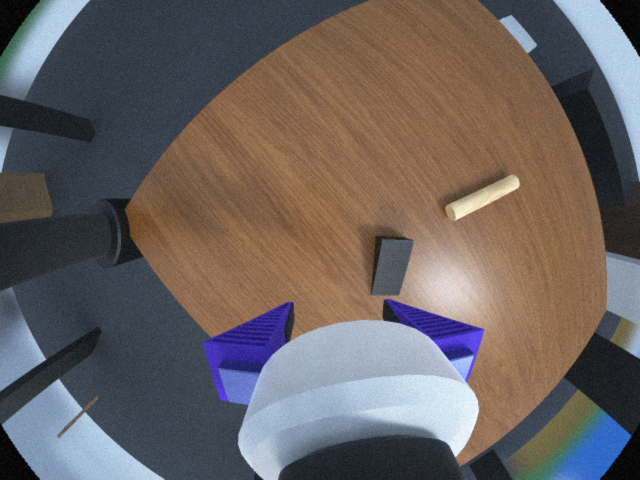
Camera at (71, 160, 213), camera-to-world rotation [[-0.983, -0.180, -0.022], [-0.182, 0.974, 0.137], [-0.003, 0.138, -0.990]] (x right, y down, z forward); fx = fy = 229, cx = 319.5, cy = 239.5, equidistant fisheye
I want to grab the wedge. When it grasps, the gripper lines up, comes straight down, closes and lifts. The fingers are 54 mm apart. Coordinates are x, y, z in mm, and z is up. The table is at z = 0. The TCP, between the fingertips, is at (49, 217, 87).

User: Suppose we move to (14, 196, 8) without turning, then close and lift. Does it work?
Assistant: No.

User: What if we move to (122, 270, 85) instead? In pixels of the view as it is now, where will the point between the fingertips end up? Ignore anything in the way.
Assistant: (221, 351)

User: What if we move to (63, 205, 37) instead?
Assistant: (320, 266)
